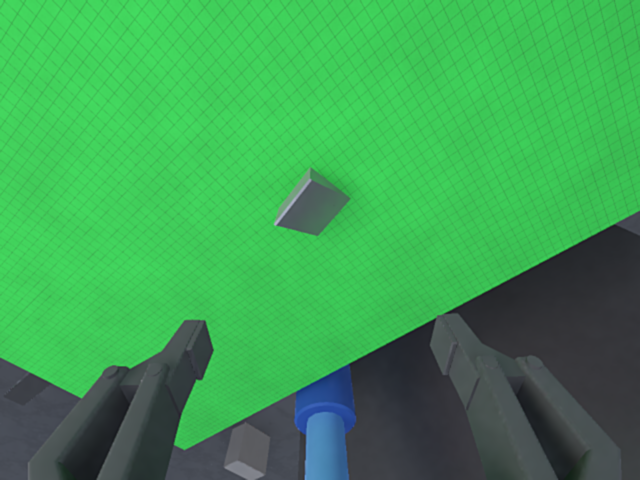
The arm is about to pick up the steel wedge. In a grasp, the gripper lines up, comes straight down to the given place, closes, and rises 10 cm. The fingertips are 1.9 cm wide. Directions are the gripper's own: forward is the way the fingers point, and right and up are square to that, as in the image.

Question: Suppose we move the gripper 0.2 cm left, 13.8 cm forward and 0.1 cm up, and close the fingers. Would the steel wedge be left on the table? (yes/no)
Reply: yes

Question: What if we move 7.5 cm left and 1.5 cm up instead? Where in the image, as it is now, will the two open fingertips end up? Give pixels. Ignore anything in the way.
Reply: [24, 312] and [261, 307]

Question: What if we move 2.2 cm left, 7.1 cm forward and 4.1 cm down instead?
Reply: [224, 301] and [358, 298]
